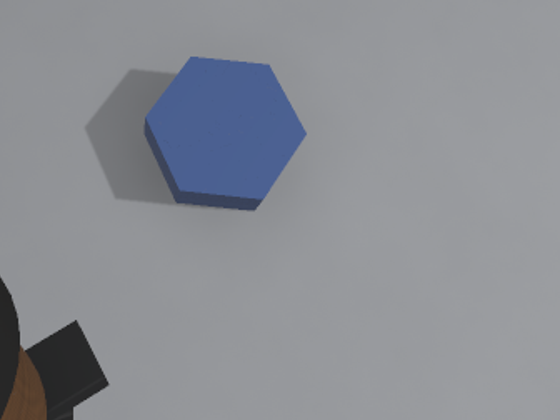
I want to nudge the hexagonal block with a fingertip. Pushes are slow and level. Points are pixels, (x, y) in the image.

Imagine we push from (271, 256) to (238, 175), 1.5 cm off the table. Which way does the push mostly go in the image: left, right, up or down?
up

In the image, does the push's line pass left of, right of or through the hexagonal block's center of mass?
Through it

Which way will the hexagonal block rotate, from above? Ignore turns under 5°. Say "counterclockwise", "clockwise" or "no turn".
no turn
